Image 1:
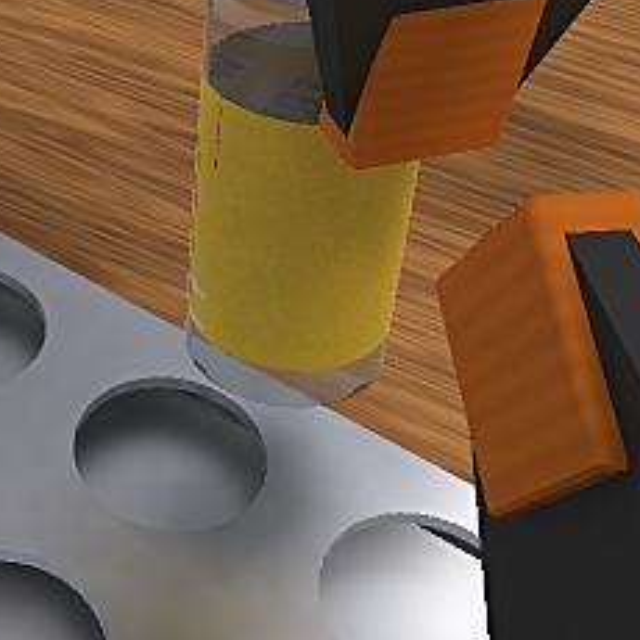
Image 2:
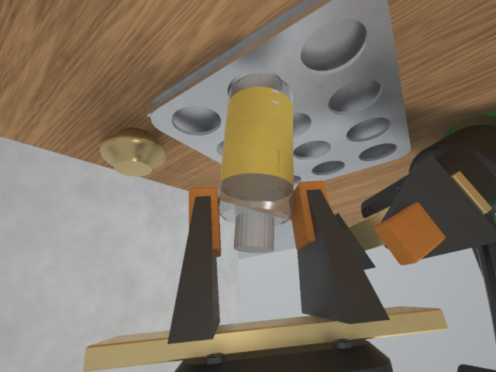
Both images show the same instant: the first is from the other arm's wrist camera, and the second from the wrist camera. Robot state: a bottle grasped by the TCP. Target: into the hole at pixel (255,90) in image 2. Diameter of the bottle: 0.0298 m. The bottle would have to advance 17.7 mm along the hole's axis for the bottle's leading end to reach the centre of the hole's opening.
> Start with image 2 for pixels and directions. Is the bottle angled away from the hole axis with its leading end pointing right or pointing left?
right
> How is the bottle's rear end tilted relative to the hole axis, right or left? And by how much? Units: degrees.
left, 8°
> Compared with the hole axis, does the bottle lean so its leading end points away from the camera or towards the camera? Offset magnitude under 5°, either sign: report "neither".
neither
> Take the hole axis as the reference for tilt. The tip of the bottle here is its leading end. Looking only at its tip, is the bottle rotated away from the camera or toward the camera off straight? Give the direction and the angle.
Away from the camera, 2°
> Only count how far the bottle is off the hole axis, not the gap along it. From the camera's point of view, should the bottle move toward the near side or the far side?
Toward the far side.
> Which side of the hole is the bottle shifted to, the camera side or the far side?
The camera side, 16.7 mm.
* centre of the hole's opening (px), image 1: (169, 450)
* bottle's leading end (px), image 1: (281, 352)
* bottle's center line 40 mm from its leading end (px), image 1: (309, 125)
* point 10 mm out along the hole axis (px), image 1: (175, 409)
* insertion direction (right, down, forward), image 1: [0.00, 0.74, 0.67]
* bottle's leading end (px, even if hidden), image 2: (260, 95)
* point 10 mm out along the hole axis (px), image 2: (257, 105)
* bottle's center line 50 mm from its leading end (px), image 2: (256, 193)
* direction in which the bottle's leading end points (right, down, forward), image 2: [0.05, -0.92, 0.39]
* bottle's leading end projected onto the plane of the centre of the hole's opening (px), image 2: (256, 66)
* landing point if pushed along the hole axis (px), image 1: (265, 425)
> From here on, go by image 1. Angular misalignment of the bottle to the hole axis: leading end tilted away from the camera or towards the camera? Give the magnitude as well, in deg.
towards, 7°
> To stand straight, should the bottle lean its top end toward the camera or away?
toward
